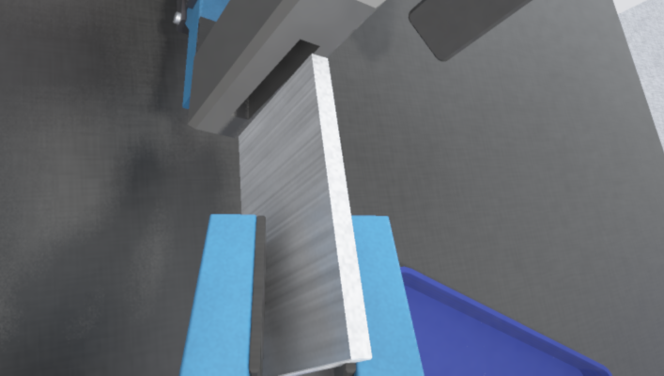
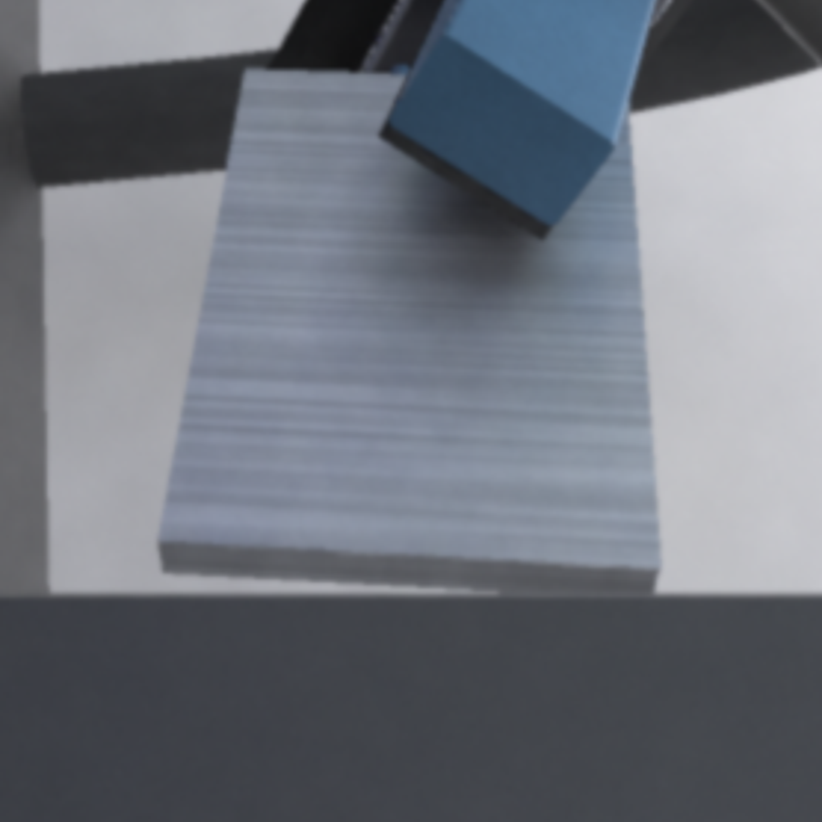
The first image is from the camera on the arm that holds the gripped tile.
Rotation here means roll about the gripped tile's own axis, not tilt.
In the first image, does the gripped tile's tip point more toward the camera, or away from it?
Away
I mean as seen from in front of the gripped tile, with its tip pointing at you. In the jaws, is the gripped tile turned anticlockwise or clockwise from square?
Anticlockwise
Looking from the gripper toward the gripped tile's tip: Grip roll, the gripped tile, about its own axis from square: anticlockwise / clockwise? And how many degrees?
Clockwise, 28 degrees
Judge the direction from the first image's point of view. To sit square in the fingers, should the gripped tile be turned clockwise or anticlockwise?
Anticlockwise
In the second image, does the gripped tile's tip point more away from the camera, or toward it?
Toward
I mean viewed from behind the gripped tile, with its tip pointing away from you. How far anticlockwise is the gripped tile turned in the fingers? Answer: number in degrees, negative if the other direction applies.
-28
